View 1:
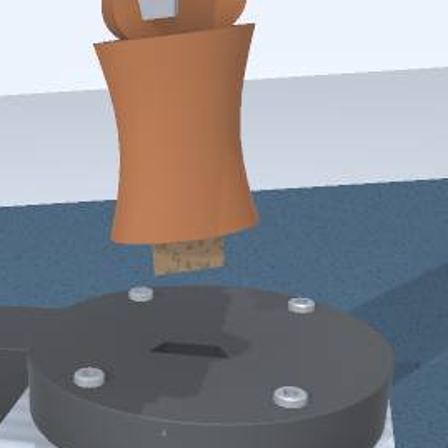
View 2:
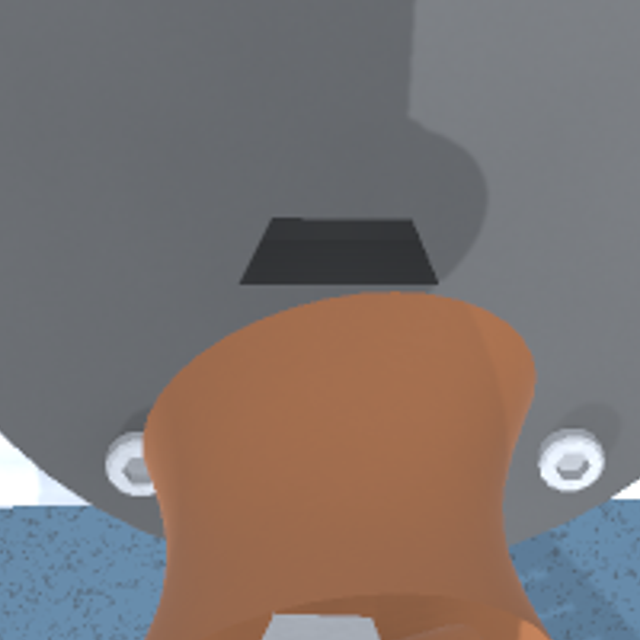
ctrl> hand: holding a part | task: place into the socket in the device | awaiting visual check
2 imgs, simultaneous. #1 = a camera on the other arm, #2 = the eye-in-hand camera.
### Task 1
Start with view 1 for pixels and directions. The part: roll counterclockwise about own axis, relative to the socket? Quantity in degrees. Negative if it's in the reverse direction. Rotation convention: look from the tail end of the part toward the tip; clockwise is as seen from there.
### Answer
23
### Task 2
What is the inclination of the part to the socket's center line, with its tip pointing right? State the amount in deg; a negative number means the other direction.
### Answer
5
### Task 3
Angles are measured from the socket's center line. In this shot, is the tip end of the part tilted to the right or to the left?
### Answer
It's tilted to the right.
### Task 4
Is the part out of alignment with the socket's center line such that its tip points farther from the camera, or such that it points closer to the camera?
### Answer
Closer
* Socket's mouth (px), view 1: [190, 349]
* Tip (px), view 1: [186, 268]
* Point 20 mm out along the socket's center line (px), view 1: [194, 270]
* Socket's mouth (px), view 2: [340, 252]
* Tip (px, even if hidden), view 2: [339, 361]
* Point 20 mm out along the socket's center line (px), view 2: [358, 359]
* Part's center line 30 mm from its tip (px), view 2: [333, 556]
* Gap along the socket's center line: 20 mm
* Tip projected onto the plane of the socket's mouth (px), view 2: [322, 251]
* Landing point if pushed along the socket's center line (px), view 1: [183, 348]
